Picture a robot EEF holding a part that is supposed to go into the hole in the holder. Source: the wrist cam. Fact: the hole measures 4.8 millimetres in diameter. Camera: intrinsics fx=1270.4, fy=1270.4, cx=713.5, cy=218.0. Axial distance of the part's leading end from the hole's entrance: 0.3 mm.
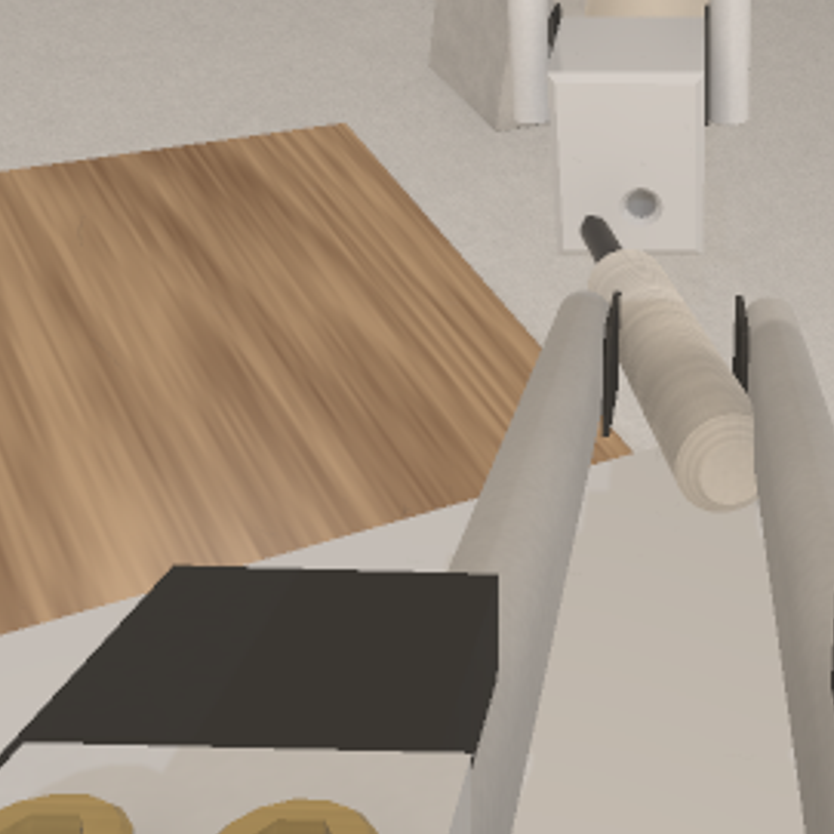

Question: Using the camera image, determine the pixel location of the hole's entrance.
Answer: (641, 207)

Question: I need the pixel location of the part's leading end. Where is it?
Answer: (587, 217)

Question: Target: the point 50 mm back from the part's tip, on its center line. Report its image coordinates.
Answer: (655, 336)

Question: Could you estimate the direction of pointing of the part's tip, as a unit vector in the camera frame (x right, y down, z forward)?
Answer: [-0.26, -0.29, 0.92]

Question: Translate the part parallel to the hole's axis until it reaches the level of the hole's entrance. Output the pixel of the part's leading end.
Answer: (587, 216)

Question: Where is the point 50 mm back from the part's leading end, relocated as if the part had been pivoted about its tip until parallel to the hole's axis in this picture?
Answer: (556, 414)

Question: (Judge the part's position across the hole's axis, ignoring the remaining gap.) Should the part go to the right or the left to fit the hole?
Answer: It should go to the right.

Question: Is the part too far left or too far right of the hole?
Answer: left

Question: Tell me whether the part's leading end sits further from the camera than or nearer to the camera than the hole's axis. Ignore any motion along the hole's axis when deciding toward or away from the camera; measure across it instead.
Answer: further

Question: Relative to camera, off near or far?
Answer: Far

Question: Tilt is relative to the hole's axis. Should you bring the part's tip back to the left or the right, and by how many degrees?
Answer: The right, 12°

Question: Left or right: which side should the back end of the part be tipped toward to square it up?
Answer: Left

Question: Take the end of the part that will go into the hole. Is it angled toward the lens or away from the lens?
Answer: Away from the lens

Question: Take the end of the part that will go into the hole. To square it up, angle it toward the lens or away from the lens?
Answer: Toward the lens
